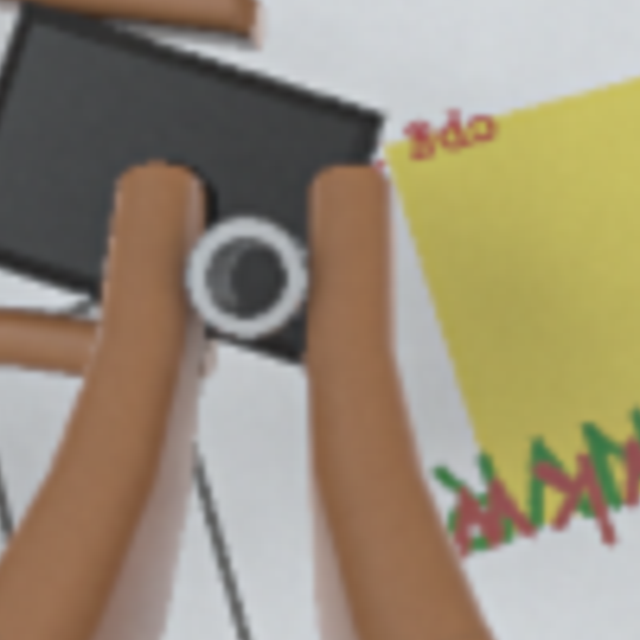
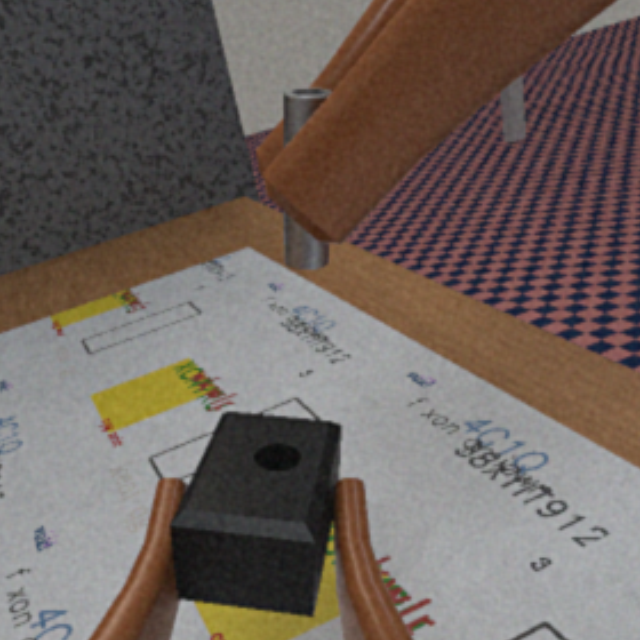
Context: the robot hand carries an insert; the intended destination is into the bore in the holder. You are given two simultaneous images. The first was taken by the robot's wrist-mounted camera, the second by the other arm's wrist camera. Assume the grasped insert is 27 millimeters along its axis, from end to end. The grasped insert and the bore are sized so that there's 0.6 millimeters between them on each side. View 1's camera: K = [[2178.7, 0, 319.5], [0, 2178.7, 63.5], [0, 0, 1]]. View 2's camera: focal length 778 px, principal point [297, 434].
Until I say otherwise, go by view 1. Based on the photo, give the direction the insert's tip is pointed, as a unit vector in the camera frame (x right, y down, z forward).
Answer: [0.02, 0.10, 0.99]
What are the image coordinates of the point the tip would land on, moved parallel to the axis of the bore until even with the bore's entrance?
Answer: [279, 281]
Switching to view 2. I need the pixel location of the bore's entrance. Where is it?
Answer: [277, 457]
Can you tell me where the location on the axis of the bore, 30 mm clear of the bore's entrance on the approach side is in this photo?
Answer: [276, 304]
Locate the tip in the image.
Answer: [306, 261]
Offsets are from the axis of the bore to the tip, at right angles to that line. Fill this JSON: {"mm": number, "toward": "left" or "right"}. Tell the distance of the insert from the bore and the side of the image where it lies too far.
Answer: {"mm": 4.9, "toward": "right"}
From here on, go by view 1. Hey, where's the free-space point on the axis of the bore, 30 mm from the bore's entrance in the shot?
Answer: [137, 196]
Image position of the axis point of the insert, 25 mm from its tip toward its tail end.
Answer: [247, 278]
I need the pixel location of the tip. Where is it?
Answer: [264, 279]
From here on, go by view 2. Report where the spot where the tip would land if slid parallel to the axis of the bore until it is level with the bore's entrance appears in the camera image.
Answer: [304, 425]
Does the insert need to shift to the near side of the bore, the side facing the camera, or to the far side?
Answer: near
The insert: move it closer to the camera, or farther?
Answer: Closer
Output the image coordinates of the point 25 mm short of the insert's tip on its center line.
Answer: [308, 103]
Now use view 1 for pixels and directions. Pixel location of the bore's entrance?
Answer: [170, 210]
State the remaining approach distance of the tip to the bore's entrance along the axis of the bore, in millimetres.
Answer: 33.0 mm
